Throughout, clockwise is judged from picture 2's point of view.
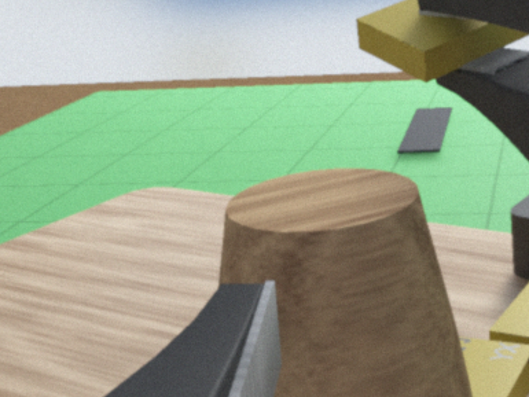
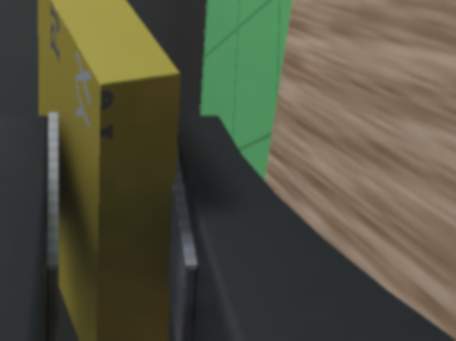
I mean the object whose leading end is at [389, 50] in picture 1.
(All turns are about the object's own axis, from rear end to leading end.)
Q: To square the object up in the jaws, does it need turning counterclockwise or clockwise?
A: Clockwise
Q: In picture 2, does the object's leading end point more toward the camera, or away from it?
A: Away
